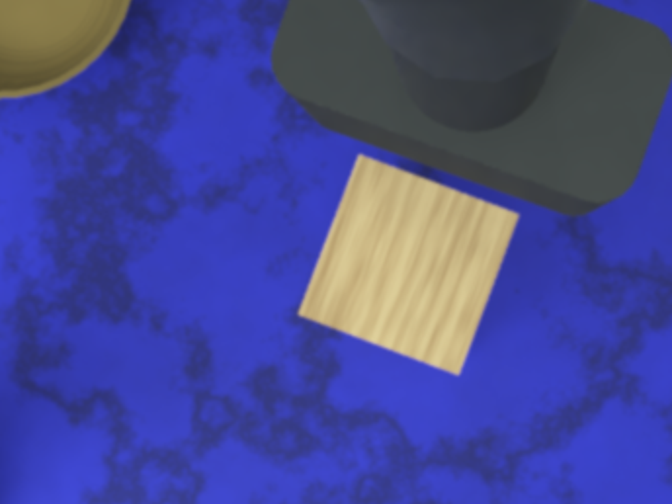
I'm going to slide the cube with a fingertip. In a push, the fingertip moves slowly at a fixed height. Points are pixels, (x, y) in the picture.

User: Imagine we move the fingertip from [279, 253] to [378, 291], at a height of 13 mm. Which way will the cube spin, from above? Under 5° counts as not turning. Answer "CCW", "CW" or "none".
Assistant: CCW
